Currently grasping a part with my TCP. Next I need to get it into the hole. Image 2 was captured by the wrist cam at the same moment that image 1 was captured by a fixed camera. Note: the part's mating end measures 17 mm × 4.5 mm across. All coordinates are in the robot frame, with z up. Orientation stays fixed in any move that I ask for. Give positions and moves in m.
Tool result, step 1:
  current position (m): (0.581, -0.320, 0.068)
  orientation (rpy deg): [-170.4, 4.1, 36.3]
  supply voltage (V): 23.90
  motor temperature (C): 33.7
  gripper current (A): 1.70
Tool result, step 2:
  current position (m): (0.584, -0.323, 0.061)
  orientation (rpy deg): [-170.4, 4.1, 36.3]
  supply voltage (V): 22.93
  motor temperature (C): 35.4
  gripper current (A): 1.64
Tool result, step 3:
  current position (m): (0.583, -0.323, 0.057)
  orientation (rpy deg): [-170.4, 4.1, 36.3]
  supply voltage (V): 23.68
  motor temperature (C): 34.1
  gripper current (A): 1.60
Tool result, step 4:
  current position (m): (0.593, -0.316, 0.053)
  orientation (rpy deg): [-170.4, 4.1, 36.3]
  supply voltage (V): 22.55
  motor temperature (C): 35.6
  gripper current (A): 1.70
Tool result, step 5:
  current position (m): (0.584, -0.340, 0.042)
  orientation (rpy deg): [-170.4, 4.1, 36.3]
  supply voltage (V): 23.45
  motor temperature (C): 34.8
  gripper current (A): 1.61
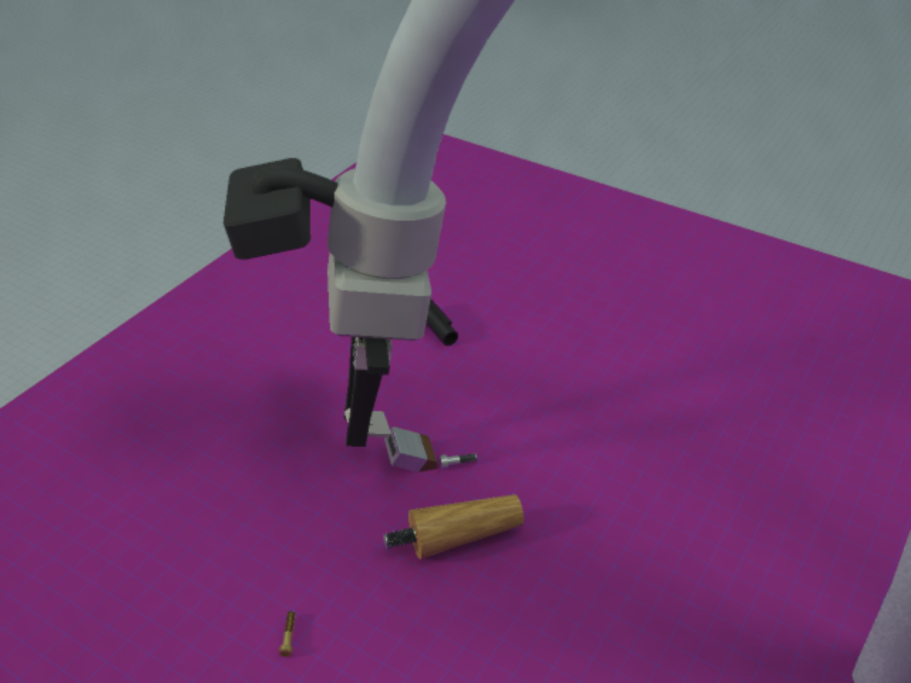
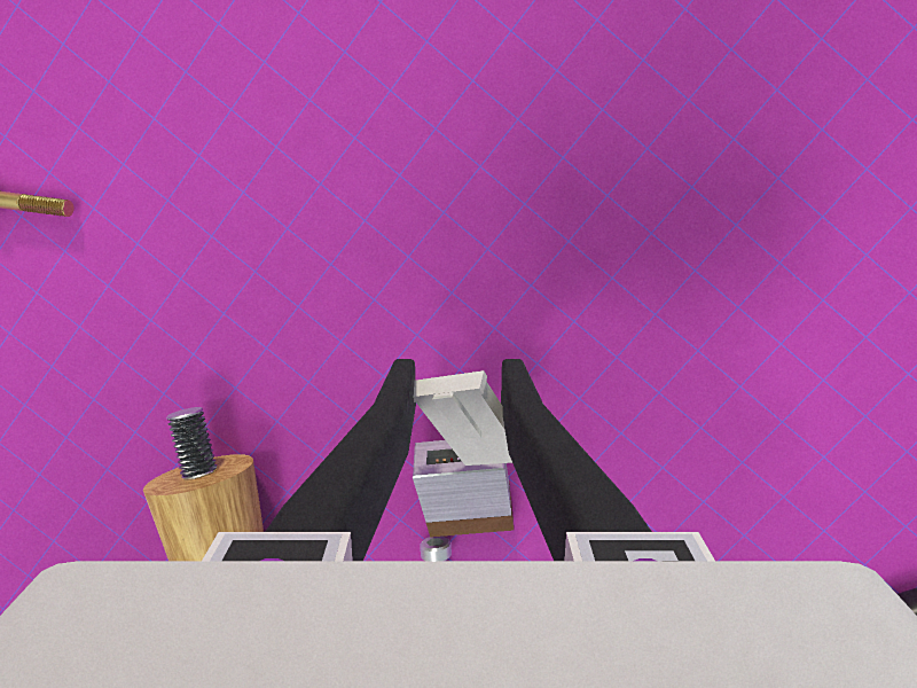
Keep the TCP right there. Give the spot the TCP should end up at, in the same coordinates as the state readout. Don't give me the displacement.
(0.584, -0.340, 0.042)

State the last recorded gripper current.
1.61 A

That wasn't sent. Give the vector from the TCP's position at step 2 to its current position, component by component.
(0.000, -0.017, -0.019)

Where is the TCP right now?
(0.584, -0.340, 0.042)
